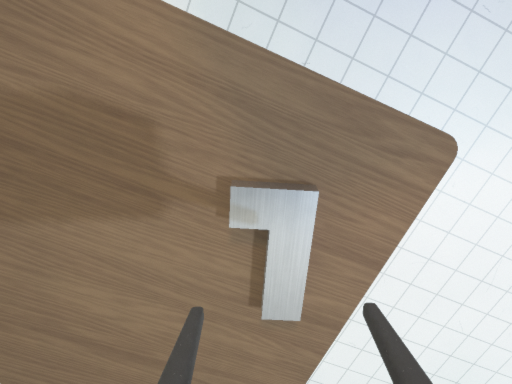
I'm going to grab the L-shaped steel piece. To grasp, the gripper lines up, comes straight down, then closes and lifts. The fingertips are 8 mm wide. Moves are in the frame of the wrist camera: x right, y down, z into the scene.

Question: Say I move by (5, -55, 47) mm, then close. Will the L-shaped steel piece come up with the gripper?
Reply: No
